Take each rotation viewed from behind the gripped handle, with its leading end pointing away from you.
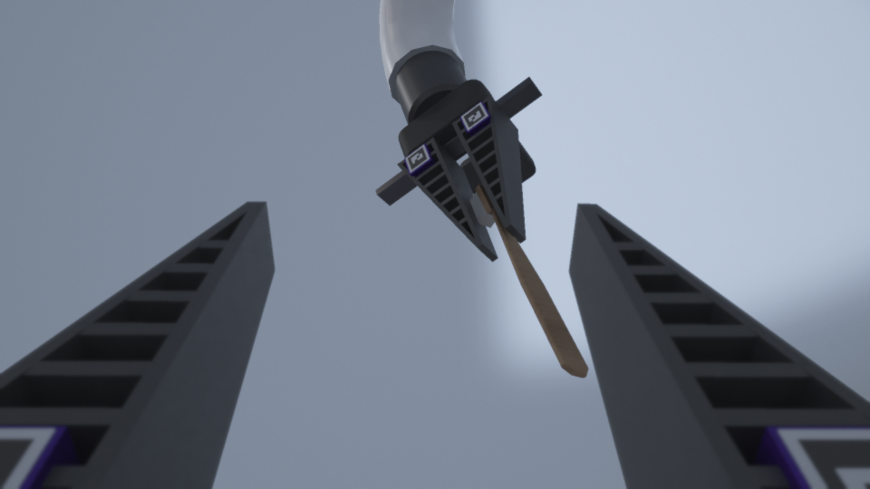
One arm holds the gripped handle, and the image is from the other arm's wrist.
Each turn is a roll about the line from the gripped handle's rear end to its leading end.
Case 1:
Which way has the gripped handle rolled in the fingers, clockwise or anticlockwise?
clockwise

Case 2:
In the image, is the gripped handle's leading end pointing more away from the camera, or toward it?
toward

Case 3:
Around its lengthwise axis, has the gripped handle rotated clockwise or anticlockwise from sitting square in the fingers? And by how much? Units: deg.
21° clockwise
